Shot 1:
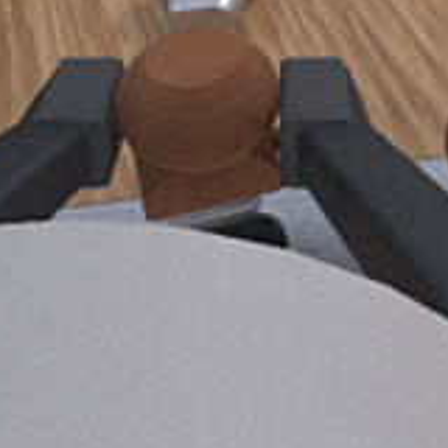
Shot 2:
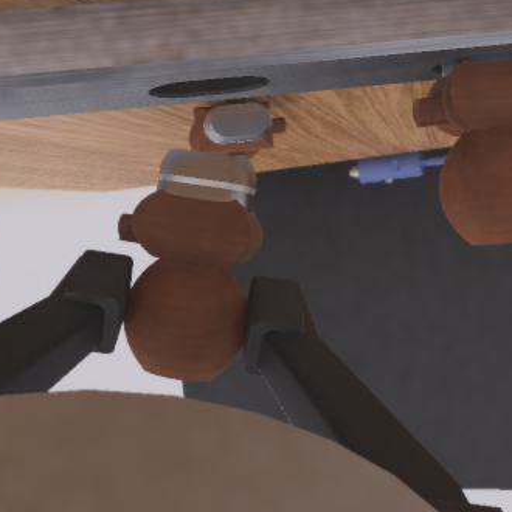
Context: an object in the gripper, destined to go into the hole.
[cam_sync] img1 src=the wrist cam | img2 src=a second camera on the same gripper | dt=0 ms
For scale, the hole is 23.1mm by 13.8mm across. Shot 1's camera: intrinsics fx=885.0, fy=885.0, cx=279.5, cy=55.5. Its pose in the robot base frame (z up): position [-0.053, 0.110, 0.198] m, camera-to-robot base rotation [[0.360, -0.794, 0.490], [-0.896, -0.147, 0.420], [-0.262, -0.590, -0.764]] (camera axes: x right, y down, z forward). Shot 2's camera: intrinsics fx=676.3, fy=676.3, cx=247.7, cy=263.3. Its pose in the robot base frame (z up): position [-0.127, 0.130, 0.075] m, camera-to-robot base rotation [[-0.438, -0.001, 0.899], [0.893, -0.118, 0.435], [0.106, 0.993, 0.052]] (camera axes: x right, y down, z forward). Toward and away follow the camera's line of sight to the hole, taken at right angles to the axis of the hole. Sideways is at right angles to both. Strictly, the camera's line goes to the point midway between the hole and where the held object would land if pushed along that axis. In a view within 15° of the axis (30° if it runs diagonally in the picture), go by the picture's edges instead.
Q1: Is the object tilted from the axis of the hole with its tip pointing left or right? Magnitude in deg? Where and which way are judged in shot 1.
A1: left, 12°
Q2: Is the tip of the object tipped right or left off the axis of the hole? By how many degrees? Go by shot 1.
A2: left, 12°
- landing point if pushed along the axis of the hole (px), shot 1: (233, 235)
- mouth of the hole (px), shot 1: (228, 249)
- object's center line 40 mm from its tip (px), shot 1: (196, 79)
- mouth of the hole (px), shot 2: (209, 87)
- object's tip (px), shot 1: (212, 204)
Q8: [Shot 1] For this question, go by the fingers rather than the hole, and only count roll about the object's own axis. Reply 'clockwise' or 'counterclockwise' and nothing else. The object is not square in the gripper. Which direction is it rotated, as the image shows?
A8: counterclockwise
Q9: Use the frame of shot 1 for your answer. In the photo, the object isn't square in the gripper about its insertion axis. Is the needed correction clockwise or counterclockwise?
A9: Clockwise
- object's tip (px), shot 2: (210, 156)
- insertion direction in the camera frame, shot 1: [0.26, 0.59, 0.76]
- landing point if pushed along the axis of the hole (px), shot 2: (203, 91)
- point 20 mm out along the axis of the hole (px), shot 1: (193, 202)
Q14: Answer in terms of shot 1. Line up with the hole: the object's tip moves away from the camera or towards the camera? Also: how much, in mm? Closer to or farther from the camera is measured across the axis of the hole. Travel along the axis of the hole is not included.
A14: towards, 1.8 mm
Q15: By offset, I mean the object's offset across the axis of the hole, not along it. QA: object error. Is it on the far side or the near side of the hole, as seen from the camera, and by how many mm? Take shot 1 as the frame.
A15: Far side, 1.8 mm
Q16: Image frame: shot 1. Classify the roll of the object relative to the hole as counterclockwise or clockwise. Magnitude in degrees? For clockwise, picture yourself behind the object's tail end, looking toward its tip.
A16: counterclockwise, 15°
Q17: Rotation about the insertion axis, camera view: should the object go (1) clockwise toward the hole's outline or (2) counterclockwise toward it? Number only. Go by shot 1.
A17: 1
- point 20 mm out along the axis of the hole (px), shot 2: (220, 187)
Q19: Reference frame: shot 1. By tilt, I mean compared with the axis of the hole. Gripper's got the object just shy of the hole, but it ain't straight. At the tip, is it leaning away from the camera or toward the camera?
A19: Away
